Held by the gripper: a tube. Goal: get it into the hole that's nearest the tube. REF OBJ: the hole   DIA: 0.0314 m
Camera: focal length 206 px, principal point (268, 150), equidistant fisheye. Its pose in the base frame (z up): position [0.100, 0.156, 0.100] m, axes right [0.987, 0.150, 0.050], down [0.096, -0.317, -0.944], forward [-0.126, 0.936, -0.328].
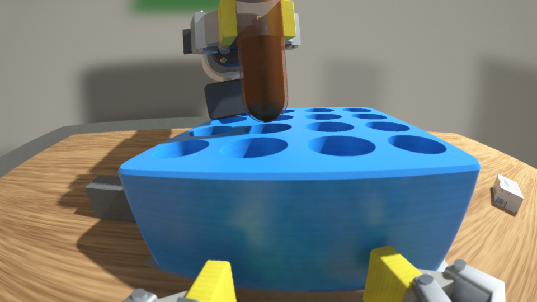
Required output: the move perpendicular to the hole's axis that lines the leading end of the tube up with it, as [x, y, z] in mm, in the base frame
[0.0, -0.2, 0.0]

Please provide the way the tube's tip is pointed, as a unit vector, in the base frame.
[0.12, 0.00, -0.99]

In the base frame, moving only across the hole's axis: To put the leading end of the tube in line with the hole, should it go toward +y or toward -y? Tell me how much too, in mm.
Can't tell exactly from this view: somewhere between 9.0 mm -y and 2.0 mm +y. I'd look again from closer, or from another side.

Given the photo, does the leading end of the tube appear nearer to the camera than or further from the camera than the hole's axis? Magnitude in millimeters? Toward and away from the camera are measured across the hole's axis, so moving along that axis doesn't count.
Hard to tell from this view: probably between 11.0 mm nearer and 3.0 mm further. I'd look again from closer, or from another side.

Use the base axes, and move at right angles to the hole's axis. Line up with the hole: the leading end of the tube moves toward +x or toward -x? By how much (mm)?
0.0 mm
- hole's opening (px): (267, 127)
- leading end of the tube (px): (266, 122)
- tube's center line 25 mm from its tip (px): (263, 82)
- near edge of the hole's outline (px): (267, 133)
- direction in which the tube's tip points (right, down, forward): [0.07, 0.95, 0.31]
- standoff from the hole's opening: 3.8 mm
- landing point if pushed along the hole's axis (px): (267, 127)
